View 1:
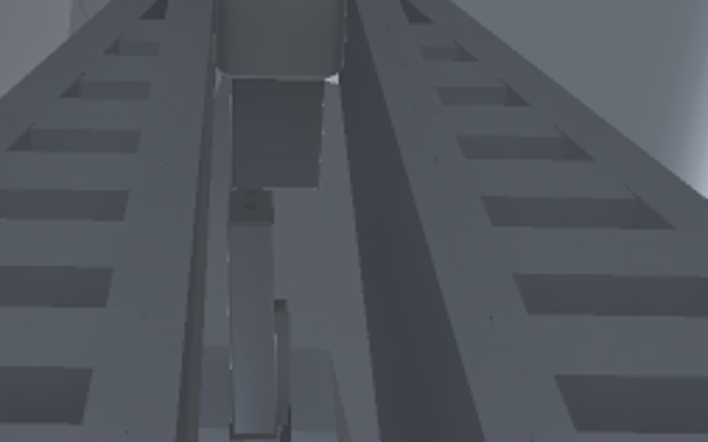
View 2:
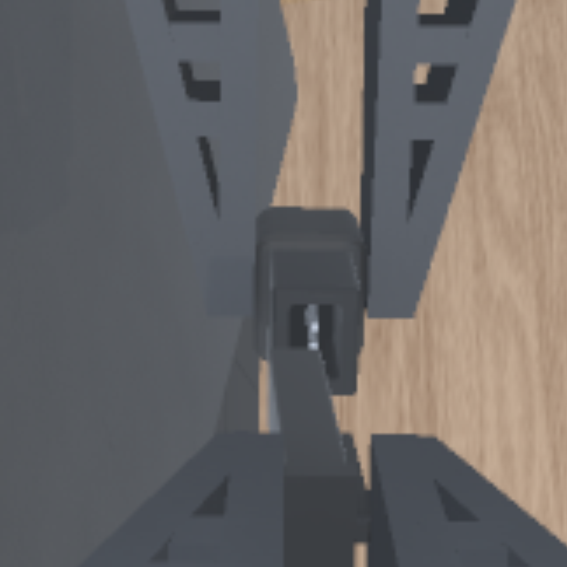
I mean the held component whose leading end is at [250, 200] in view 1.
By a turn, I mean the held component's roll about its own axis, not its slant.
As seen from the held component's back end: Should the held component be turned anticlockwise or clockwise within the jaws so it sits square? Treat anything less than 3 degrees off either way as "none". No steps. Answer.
none
